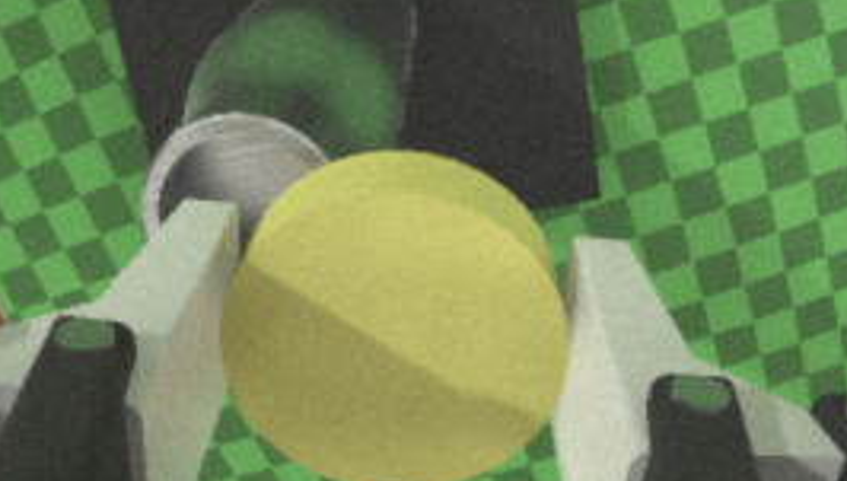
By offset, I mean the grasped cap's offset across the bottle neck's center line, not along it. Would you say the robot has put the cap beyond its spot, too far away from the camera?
No

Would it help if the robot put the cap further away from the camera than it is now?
Yes

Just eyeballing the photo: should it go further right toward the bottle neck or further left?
It should go further left.

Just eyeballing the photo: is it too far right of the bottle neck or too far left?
It's too far right.

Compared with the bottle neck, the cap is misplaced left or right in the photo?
Right
